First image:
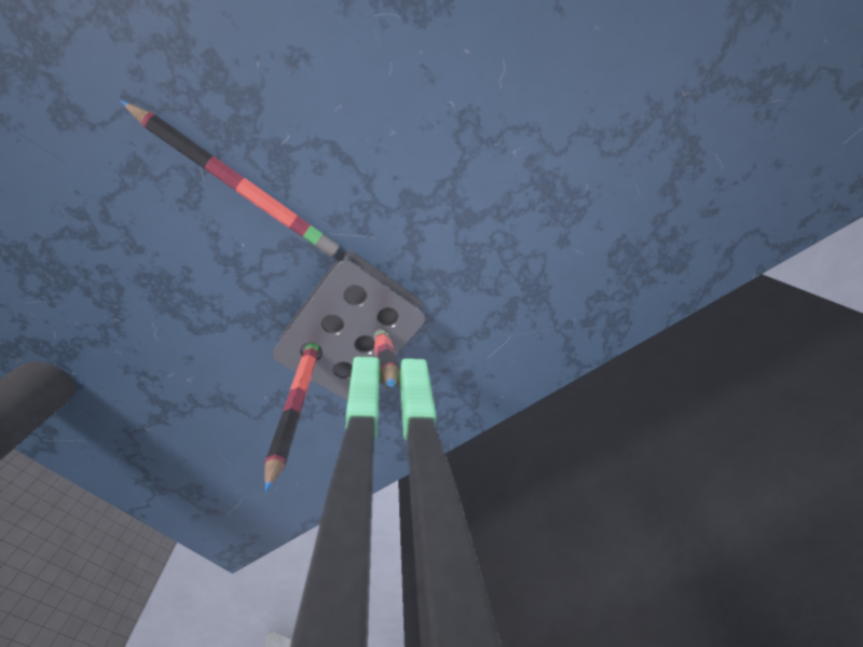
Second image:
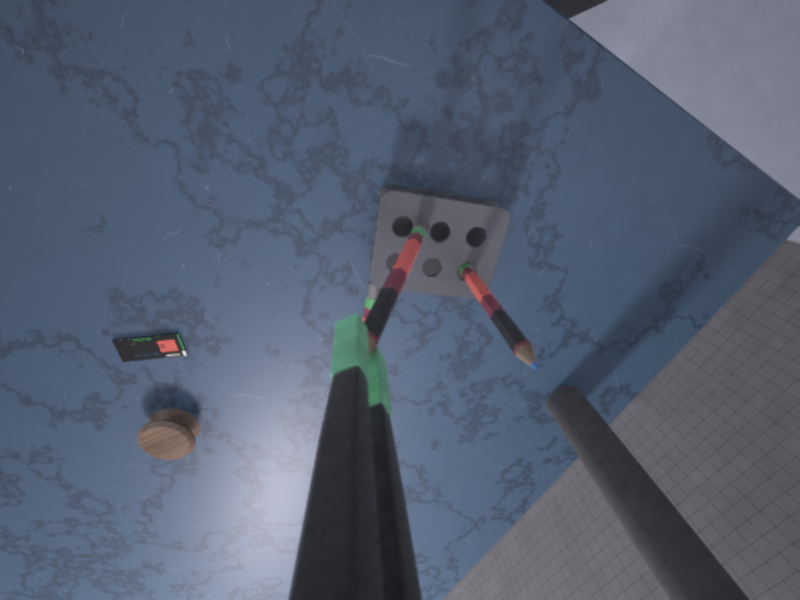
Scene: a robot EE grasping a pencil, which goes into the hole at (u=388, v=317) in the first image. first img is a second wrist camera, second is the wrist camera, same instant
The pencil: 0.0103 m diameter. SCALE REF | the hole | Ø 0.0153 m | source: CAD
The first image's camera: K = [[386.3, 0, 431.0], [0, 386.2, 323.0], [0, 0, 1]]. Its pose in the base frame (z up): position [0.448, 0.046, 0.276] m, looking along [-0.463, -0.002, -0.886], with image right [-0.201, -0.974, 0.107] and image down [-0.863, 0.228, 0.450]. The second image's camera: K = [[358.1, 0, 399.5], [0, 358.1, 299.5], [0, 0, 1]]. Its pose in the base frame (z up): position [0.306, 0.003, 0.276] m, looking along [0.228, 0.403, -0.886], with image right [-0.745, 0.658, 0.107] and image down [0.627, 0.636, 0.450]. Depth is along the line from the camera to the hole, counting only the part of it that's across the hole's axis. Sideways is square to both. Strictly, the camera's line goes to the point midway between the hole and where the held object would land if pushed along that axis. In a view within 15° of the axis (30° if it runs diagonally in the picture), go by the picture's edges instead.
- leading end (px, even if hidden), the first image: (381, 335)
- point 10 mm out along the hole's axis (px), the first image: (388, 324)
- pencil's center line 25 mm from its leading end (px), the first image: (382, 340)
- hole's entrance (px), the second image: (403, 226)
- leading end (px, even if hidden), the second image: (422, 225)
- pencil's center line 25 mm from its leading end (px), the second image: (415, 239)
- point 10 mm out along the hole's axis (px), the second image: (404, 230)
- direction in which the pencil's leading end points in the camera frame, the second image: [0.24, -0.55, 0.80]
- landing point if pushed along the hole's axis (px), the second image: (422, 224)
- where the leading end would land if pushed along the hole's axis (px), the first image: (381, 333)
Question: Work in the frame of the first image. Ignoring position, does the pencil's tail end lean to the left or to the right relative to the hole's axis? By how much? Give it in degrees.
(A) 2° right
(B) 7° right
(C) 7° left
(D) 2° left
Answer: A
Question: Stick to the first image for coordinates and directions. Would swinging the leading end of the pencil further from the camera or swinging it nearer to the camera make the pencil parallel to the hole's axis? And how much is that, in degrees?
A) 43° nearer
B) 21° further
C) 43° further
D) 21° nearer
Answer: D
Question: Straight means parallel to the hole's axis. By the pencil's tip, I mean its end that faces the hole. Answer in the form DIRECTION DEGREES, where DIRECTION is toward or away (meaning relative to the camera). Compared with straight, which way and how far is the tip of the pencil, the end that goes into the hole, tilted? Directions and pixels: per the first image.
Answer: away 21
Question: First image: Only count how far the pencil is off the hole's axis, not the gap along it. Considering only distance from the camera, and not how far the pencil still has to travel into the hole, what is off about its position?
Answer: It is too far from the camera
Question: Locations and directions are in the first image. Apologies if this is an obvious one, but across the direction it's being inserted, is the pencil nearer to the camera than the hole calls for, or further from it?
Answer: further
